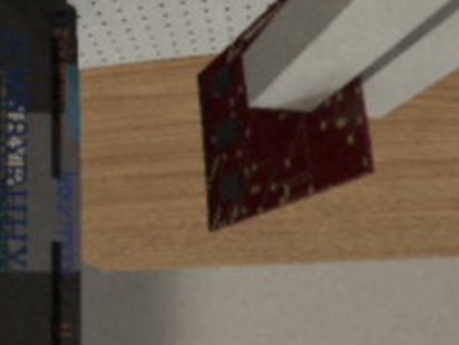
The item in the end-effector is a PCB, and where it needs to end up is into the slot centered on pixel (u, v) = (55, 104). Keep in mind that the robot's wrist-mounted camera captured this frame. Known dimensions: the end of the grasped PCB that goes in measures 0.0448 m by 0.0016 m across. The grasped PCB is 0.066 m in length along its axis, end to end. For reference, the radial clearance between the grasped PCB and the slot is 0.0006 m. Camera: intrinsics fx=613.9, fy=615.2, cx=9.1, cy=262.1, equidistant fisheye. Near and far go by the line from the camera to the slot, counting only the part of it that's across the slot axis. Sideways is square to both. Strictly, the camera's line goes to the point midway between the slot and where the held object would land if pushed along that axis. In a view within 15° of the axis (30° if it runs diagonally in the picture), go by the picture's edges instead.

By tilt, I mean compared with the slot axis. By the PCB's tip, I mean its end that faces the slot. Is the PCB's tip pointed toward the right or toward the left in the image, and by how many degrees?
Toward the left, 7°

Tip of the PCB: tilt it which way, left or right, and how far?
7° to the right

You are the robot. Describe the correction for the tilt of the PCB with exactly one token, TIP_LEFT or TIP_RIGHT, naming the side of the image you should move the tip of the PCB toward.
TIP_RIGHT

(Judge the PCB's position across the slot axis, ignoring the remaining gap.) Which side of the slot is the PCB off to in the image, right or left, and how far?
Right, 43.6 mm

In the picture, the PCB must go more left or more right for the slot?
More left

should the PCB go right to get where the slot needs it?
no
